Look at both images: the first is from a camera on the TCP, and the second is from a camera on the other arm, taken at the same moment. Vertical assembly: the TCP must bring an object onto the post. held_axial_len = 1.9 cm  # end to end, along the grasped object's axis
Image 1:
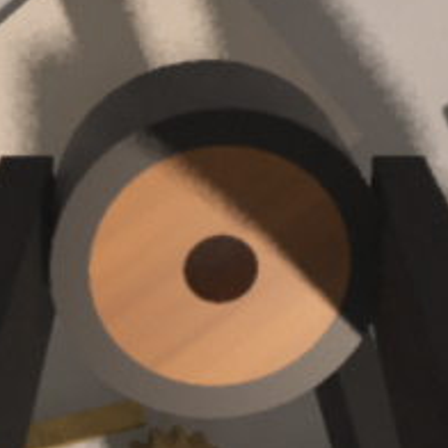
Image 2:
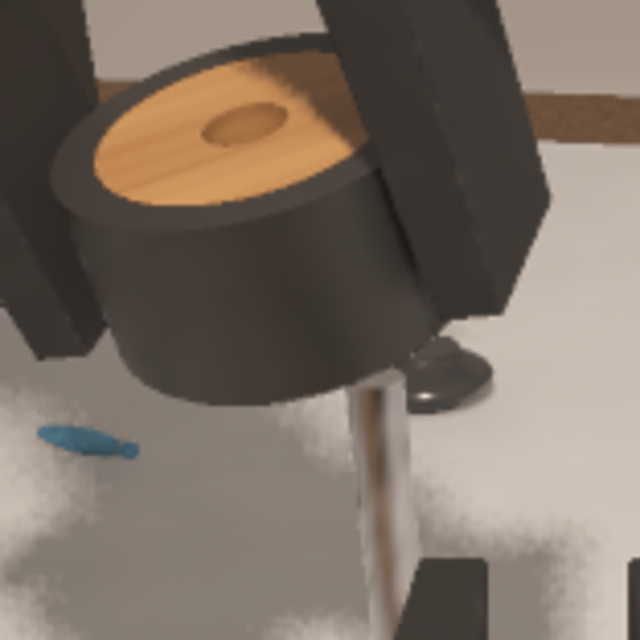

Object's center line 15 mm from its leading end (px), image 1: (216, 253)
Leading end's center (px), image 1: (204, 202)
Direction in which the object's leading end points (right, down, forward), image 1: [-0.10, -0.33, 0.94]

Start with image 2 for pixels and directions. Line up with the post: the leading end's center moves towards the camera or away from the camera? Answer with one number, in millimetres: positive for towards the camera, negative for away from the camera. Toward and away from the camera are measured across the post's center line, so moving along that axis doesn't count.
-2.7
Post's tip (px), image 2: (373, 377)
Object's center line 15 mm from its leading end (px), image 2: (257, 165)
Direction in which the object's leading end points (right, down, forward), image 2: [0.17, 0.75, 0.64]
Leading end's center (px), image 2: (300, 299)
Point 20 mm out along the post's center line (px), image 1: (256, 164)
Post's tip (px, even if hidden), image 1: (228, 154)
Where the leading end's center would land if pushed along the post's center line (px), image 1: (193, 195)
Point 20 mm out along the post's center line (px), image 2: (354, 185)

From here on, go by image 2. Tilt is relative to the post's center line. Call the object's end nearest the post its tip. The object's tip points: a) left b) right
b
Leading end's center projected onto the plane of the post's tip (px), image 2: (311, 392)

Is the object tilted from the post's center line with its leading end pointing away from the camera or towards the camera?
Away

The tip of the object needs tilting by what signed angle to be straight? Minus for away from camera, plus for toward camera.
+14°
